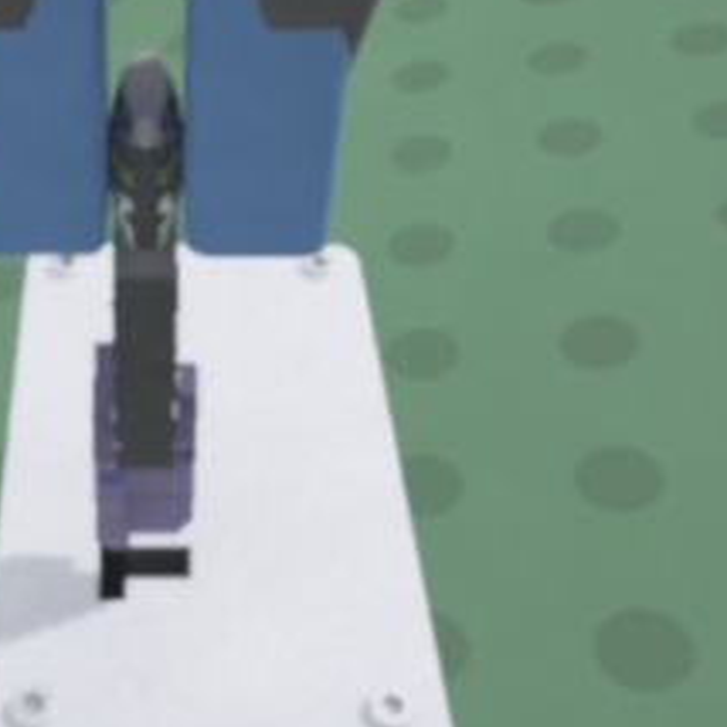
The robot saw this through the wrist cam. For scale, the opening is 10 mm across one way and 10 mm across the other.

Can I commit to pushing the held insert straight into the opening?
Yes. It's lined up and straight, so slide it straight in.
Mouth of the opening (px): [145, 562]
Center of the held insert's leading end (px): [145, 523]
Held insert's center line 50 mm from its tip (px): [145, 112]
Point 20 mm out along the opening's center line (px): [145, 435]
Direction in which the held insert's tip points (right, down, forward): [0.00, 0.75, 0.66]
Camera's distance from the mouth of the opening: 13.6 cm
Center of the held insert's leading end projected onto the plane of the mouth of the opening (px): [145, 562]
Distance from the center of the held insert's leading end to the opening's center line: 0.0 mm
